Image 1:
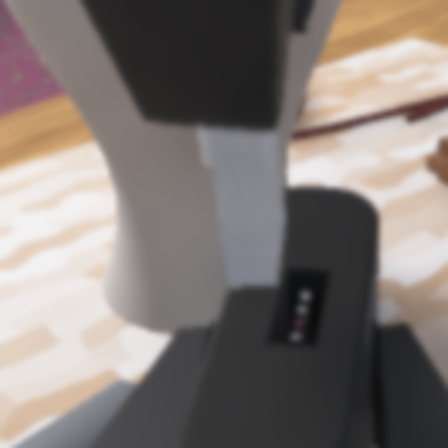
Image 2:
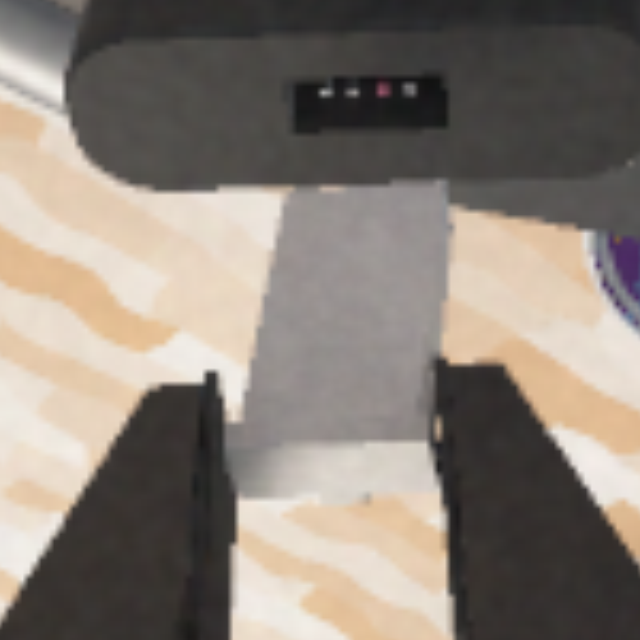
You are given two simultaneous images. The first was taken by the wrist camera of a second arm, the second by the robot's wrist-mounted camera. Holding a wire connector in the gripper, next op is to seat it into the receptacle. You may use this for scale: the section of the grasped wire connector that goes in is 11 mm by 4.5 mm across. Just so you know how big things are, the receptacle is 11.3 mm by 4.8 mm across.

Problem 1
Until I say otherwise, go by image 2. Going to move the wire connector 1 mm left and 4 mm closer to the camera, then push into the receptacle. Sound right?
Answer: Not yet. Tilt the wire connector's tail end 4 deg right and 2 deg closer to the camera, pivoting on its leading end. Twist it 6 deg clockwise, as seen from its tail end. Then make that move, and slide it straight in.
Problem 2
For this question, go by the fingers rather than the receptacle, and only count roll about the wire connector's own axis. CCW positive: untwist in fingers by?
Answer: -7°
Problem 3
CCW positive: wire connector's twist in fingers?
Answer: +7°
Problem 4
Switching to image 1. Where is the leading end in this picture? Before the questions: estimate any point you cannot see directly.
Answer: (258,252)
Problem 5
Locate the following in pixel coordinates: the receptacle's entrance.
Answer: (300,305)
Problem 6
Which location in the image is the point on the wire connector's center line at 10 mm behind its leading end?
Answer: (247,160)
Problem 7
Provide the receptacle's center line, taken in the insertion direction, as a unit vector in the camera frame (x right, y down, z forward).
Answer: [0.02, 0.79, 0.61]
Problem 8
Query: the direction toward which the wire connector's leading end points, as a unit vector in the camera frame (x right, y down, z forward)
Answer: [0.04, 0.83, 0.55]
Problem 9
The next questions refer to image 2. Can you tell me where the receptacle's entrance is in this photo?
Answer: (366,104)
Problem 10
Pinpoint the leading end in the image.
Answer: (370,206)
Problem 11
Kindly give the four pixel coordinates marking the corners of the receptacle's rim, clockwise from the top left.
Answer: (283,79), (445,74), (448,128), (290,133)
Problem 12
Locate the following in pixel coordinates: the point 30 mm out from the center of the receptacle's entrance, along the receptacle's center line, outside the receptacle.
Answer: (347,429)
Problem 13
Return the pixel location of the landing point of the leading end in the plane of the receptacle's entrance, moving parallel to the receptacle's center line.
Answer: (373,145)
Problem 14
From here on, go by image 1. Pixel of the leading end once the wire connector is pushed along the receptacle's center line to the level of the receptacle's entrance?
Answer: (263,303)
